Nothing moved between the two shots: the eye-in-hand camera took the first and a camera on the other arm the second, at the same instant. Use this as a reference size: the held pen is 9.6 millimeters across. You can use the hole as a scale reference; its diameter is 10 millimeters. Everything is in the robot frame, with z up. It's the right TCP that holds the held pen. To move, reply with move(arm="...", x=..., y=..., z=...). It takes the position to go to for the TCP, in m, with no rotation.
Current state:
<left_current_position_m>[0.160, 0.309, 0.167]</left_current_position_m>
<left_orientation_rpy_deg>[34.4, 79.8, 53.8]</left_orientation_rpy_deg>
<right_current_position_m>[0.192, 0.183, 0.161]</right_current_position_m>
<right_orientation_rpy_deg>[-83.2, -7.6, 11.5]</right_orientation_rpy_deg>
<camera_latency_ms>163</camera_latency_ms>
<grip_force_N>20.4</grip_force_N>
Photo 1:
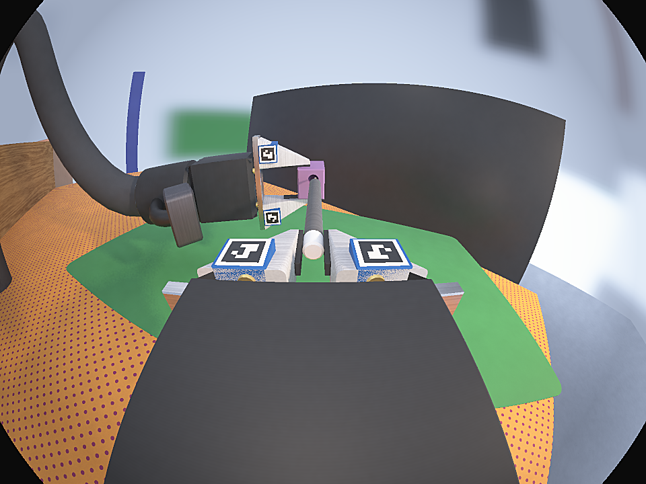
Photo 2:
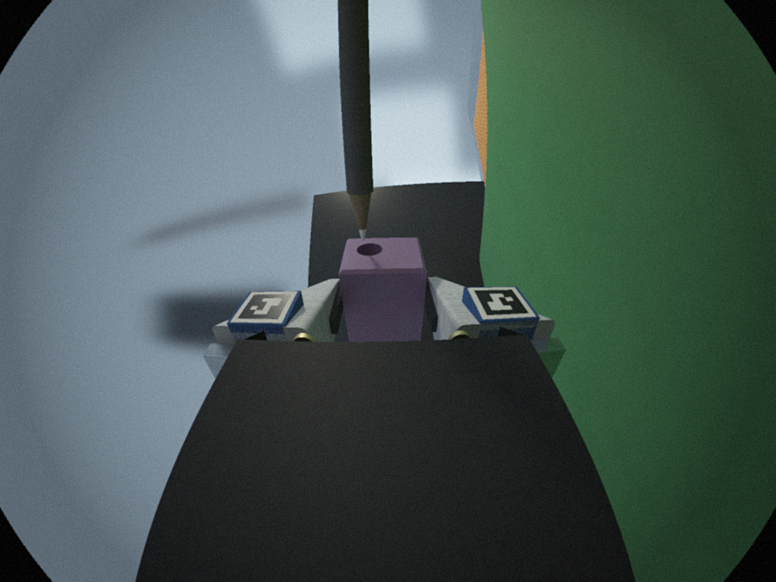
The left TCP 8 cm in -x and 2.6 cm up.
move(arm="left", x=0.080, y=0.309, z=0.193)
